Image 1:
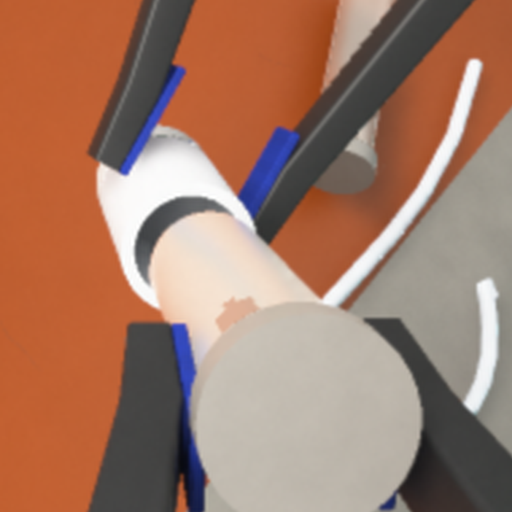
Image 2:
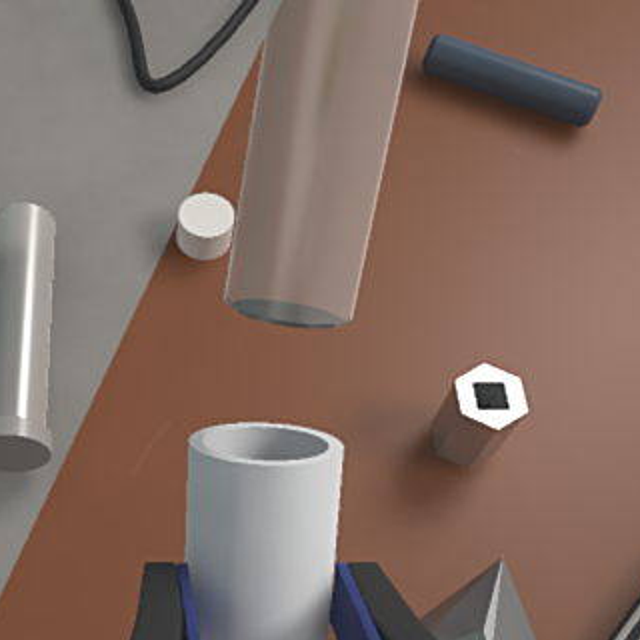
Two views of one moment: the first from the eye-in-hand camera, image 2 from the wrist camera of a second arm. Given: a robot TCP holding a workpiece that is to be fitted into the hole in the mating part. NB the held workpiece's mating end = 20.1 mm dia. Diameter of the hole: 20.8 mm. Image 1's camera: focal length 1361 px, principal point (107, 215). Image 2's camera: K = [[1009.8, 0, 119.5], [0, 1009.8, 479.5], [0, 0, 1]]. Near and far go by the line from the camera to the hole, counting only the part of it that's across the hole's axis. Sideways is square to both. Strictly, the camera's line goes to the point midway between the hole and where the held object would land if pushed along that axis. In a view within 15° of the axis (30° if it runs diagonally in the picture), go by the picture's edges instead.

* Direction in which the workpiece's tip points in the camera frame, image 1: [-0.05, -0.15, 0.99]
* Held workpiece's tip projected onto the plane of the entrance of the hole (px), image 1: (188, 233)
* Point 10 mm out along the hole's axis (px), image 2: (268, 383)
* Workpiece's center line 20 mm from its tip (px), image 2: (310, 182)
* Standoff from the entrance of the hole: 22 mm
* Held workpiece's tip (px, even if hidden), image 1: (208, 269)
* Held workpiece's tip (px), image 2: (286, 313)
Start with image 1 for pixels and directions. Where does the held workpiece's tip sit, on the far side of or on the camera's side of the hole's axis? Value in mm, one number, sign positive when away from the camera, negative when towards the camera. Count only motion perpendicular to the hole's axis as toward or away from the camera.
-3
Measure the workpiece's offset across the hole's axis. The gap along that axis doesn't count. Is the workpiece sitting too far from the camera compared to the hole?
No
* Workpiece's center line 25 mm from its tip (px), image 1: (228, 301)
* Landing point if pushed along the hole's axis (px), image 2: (278, 446)
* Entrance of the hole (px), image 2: (265, 442)
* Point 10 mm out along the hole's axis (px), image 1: (198, 265)
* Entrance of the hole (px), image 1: (189, 249)
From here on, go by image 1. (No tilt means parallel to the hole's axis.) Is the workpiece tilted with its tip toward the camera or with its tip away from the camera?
It's tilted 8° with its tip away from the camera.
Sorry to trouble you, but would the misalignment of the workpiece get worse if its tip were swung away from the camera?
Yes
